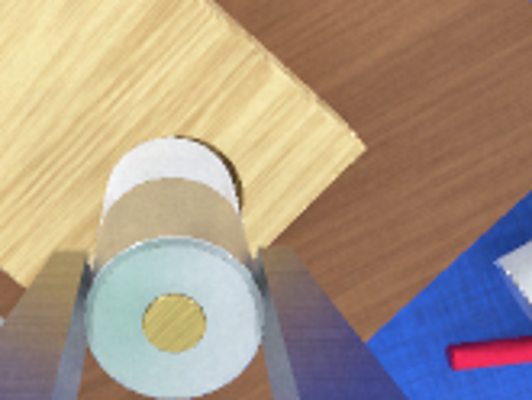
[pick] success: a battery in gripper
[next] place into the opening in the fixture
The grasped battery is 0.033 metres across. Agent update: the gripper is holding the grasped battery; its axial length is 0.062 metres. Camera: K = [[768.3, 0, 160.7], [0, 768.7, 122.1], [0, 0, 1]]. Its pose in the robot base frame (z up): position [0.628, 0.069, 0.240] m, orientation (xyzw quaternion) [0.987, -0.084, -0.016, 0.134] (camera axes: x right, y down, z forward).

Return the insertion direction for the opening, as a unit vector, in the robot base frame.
[0.00, 0.00, -1.00]
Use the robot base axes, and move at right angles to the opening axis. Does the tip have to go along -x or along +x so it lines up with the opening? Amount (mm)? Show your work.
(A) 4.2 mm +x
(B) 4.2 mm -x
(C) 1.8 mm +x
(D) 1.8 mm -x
Move right ≈ 1.9 mm, along [0.99, -0.15, 0.00]
Move farther from the camera ≈ 0.8 mm, along [-0.15, -0.99, 0.00]
x: 1.9 × 0.99 + 0.8 × -0.15 = 1.8 mm
=> C
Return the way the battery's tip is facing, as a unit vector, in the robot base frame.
[-0.01, 0.00, -1.00]
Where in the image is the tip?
[170, 198]
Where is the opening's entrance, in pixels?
[177, 199]
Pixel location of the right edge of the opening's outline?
[243, 197]
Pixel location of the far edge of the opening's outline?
[178, 259]
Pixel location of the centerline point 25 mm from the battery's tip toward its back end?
[171, 238]
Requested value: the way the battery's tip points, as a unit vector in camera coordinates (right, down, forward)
[0.00, -0.27, 0.96]
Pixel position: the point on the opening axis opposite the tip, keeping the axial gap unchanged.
[177, 201]
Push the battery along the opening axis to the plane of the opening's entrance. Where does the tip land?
[170, 196]
